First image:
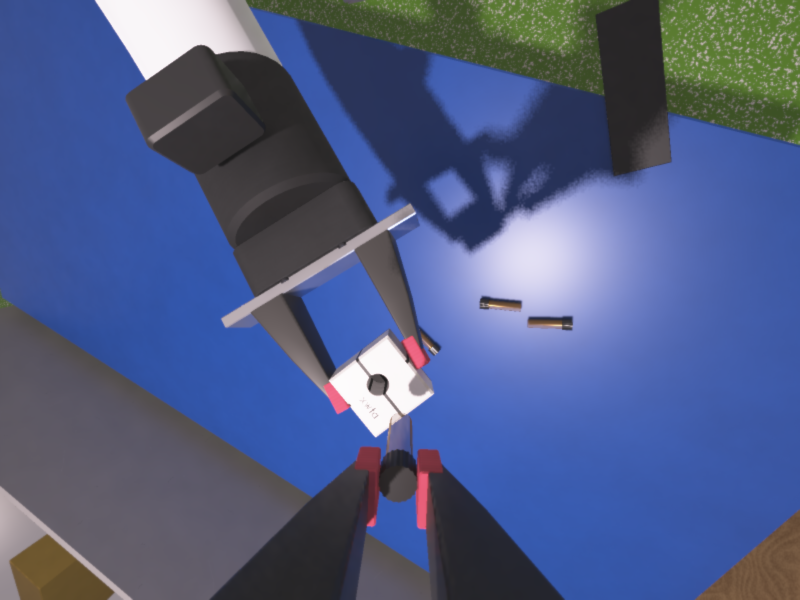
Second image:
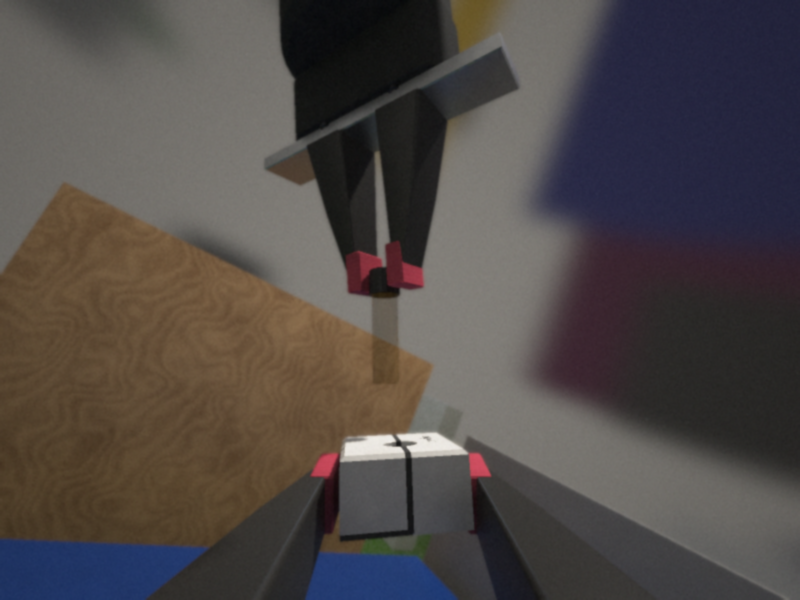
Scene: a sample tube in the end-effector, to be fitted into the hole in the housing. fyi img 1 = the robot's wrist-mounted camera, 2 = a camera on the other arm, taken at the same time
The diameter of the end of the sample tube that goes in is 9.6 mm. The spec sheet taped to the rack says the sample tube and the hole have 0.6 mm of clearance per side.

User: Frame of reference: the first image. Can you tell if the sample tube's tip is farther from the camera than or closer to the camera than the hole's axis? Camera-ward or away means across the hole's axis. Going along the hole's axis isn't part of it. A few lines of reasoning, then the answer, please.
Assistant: The first image: tip at (400, 422), hole at (378, 384)
The second image: tip at (386, 383), hole at (399, 443)
Let g be the gap along the axis, d the offset away from the first image's camera, and s the offset to the right in the first image
s ≈ 12.0 mm
In the first image it looks 12.8 mm out along the axis: 0.33 g + 0.94 d - 0.1 s = 12.8
In the second image it looks 20.1 mm out along the axis: 0.99 g + 0.13 d + 0.1 s = 20.1
Solving: g = 18.0 mm, d = 8.6 mm
So: farther

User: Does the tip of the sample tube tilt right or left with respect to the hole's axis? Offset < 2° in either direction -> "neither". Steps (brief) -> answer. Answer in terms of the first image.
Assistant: Tip at (400, 422)
30 mm back along its center line: (399, 461)
If it were straight, that would be at (399, 461)
The difference has a component of 0.5 px left
At about 2.98 px/mm, that's 0.5 / 2.98 = 0.2 mm
Its back end leans asin(0.2 / 30) = 0° that way
So: neither

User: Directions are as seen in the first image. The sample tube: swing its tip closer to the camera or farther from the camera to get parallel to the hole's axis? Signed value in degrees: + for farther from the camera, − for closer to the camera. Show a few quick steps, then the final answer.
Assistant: If it were straight, the sample tube would be seen about 25° from end-on
It's seen about 25° from end-on
Its back end leans 25 - 25 = 0°
So: 0
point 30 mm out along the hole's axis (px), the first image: (371, 410)
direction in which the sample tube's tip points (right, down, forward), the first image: [0.02, -0.10, 0.99]
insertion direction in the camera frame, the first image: [0.02, -0.10, 1.00]
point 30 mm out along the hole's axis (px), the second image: (396, 347)
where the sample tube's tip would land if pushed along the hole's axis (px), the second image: (387, 436)
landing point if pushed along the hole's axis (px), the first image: (401, 405)
